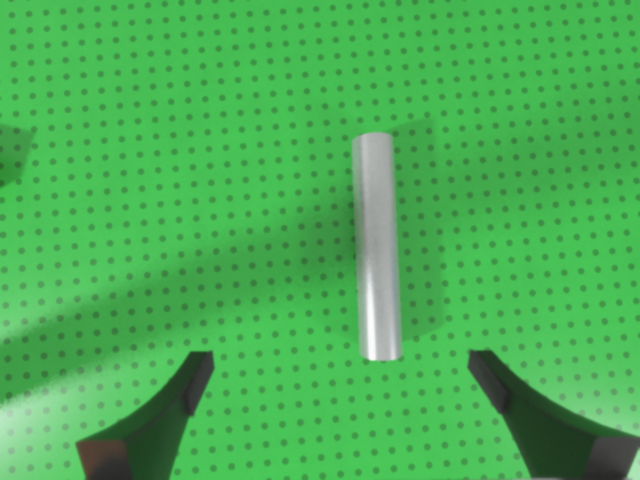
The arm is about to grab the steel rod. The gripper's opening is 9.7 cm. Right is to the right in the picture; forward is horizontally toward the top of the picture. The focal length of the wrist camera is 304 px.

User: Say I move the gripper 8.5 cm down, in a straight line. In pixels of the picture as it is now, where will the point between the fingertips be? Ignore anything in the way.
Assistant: (330, 314)

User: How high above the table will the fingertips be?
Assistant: 5.7 cm

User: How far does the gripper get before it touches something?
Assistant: All the way
